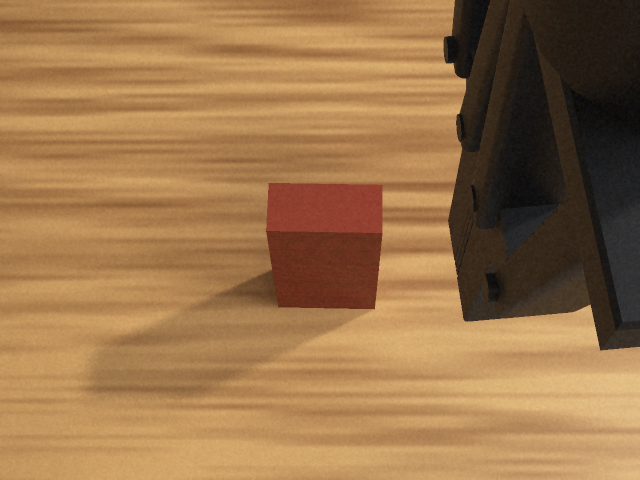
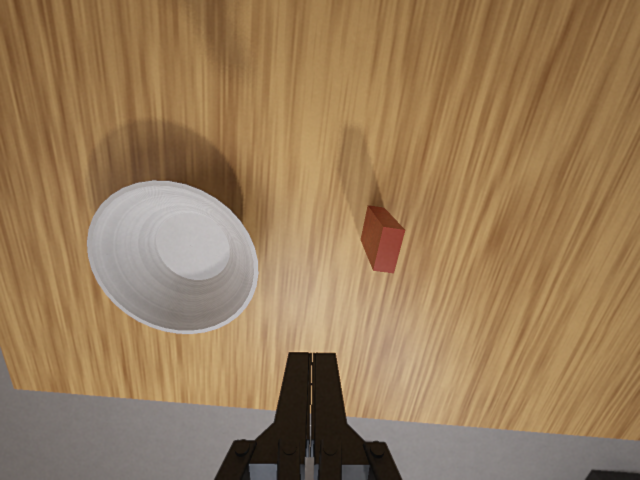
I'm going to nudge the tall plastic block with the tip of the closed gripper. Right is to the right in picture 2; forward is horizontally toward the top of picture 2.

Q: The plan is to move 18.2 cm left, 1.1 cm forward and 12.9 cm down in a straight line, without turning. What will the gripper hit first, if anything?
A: The bowl
